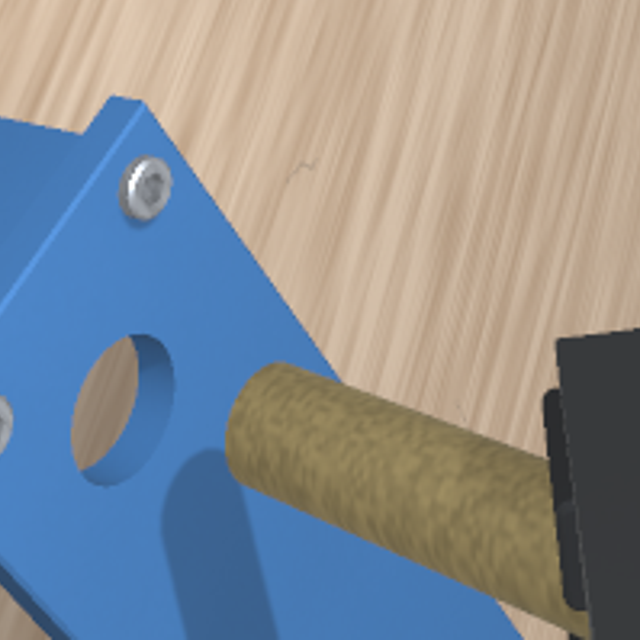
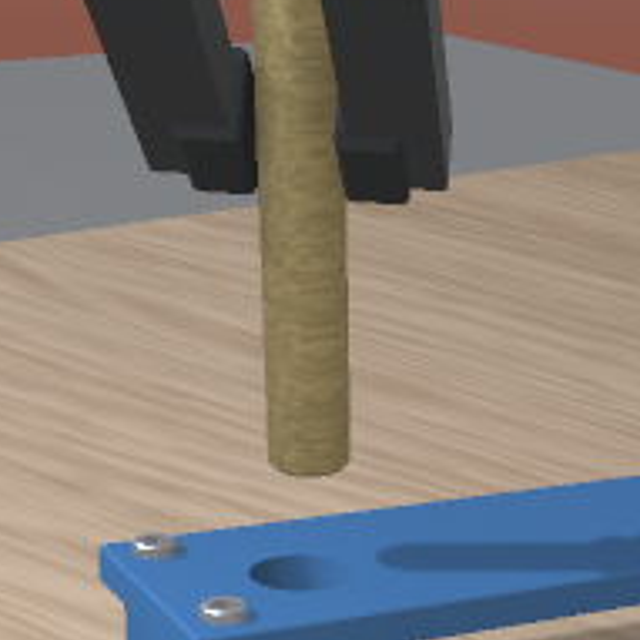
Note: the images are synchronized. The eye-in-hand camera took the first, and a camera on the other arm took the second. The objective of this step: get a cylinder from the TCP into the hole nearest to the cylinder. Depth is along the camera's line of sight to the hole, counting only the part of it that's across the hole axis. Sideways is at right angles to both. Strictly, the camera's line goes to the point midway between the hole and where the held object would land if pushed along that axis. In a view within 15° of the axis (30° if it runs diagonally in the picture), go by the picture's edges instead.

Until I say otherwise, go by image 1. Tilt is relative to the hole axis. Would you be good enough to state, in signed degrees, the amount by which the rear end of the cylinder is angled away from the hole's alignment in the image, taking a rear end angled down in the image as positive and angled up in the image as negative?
+3°

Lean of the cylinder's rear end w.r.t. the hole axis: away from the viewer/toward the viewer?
toward

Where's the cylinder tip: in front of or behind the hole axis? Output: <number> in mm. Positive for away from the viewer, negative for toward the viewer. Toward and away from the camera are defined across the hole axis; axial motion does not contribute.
4.0

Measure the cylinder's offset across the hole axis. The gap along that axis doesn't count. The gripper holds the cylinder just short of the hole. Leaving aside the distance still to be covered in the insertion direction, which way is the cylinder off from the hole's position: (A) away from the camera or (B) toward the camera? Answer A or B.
A

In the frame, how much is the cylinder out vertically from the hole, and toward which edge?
2.6 mm, toward the top edge

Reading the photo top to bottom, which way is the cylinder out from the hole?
Toward the top
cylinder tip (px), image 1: [263, 421]
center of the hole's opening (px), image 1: [124, 409]
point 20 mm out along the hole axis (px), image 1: [282, 463]
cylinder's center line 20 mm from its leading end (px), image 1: [422, 487]
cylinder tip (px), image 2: [309, 463]
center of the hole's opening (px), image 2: [300, 572]
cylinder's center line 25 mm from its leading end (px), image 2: [304, 278]
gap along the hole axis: 13.3 mm
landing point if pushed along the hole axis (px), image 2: [309, 560]
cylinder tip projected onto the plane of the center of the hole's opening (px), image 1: [161, 388]
